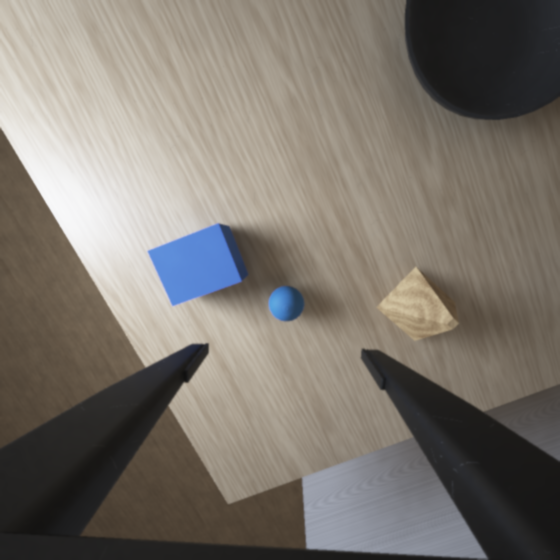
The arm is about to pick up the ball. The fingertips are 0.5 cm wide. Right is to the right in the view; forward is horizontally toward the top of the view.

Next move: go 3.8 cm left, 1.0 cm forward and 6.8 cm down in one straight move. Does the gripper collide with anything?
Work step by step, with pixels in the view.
Path of the gripper's tip: (284, 350) to (237, 298)
Height above the table: 13.3 cm to 6.5 cm
Nothing is in the way.
Answer: No
